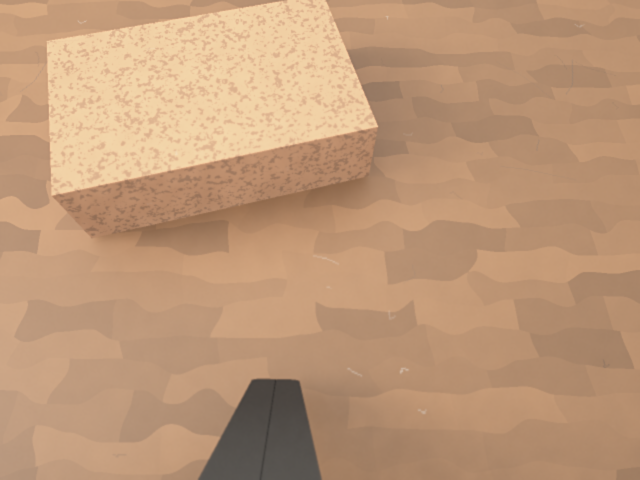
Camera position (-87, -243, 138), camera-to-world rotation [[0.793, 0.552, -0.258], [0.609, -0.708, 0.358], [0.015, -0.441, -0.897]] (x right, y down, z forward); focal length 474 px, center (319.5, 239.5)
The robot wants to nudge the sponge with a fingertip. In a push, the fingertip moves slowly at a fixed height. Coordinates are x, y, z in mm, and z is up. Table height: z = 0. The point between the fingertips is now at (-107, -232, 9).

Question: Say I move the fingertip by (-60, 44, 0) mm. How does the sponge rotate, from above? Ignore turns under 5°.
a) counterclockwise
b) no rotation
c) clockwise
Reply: b

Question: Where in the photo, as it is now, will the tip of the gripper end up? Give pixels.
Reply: (222, 161)

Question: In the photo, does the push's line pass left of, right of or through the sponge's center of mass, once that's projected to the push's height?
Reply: Through it

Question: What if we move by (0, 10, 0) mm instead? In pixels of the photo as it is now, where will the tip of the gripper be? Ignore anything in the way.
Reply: (299, 354)

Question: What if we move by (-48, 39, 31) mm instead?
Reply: (223, 125)

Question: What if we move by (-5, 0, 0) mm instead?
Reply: (262, 373)

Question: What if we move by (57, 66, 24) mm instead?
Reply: (632, 291)

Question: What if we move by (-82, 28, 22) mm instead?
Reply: (114, 111)
